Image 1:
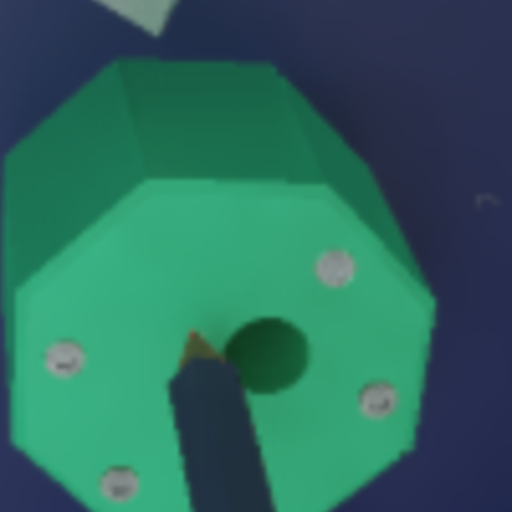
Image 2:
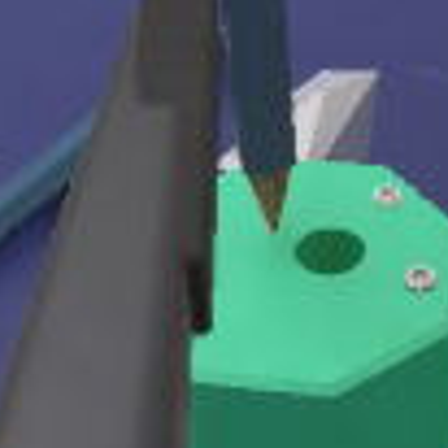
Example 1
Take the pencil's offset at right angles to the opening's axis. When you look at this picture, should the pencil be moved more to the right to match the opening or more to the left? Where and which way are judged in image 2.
right
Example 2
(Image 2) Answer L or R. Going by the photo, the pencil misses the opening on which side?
L
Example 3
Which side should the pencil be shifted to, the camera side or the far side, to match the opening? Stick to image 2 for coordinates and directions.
The camera side, 4.9 mm.
